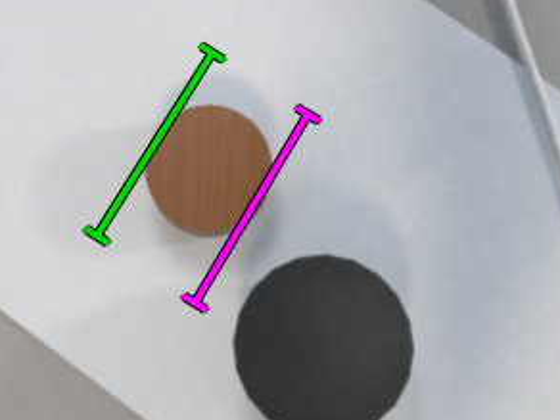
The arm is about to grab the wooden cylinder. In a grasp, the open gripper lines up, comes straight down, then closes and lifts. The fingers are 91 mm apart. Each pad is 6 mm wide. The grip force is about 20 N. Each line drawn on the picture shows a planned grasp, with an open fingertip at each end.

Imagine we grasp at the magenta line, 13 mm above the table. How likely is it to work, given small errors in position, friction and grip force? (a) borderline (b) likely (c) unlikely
c
